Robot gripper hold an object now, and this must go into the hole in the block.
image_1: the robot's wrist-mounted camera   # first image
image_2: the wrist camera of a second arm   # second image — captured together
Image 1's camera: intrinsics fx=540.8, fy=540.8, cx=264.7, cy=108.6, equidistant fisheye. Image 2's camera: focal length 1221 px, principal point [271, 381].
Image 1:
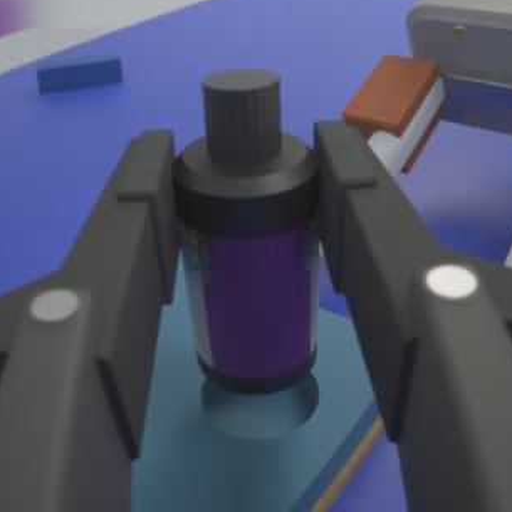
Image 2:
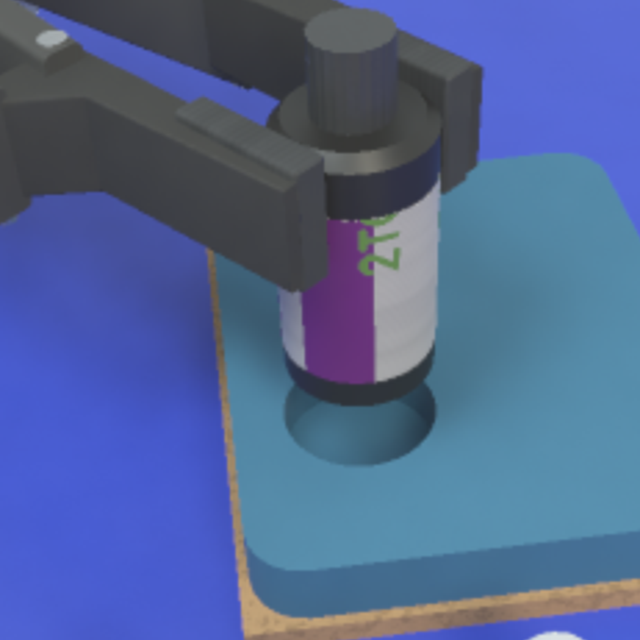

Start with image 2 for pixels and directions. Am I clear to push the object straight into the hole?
Yes. It's lined up and straight, so push it straight in.
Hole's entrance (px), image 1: [259, 392]
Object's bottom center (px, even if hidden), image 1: [257, 358]
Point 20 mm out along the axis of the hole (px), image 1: [255, 327]
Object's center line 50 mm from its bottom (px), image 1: [243, 130]
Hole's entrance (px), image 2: [359, 409]
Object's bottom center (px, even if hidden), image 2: [359, 362]
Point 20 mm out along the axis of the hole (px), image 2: [357, 319]
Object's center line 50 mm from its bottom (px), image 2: [351, 88]
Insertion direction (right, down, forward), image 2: [0.07, 0.72, 0.69]
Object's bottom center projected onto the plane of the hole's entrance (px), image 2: [360, 409]
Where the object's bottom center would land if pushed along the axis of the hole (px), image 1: [259, 392]
